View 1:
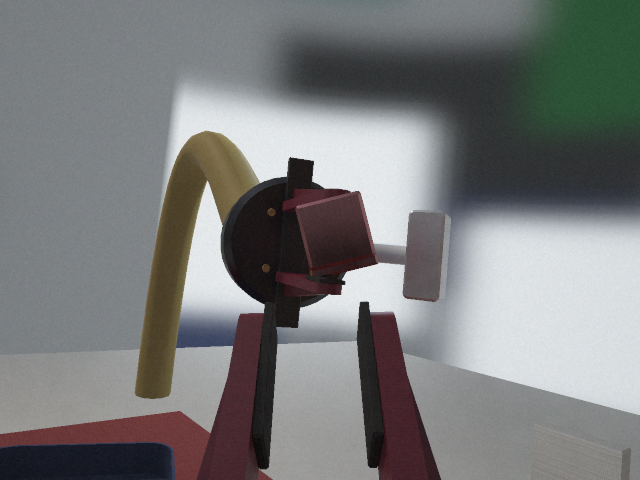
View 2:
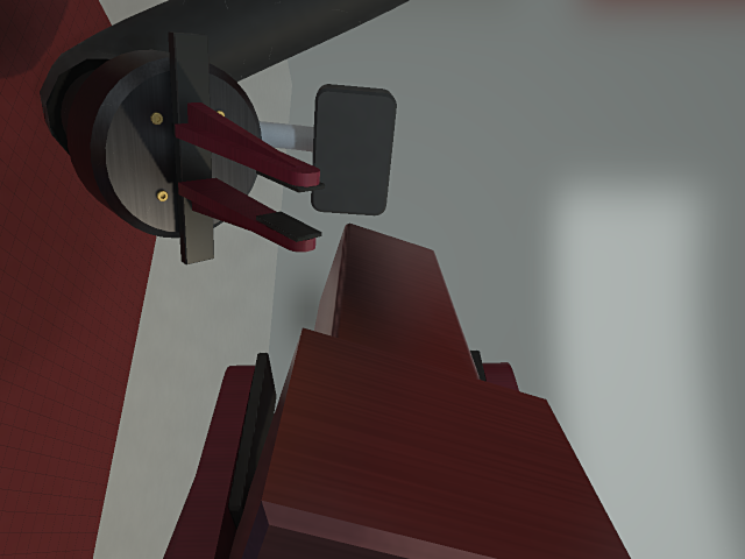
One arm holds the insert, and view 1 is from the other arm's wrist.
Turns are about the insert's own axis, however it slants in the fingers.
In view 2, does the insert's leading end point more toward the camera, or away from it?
Away

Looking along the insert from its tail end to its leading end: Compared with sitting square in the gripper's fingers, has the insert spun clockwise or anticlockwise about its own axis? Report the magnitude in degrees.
Clockwise, 19 degrees

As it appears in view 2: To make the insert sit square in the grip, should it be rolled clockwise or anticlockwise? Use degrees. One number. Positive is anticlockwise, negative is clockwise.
19

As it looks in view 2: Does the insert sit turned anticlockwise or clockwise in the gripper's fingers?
Clockwise

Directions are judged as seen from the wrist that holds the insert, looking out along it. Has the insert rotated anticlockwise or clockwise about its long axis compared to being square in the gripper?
Clockwise
